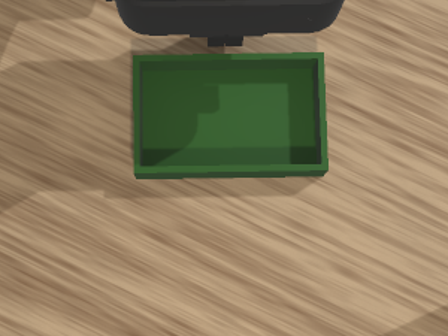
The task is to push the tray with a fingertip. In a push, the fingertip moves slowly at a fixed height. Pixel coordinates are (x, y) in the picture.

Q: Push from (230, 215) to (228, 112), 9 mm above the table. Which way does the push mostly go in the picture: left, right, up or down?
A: up

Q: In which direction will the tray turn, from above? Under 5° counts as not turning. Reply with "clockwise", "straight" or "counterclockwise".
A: straight
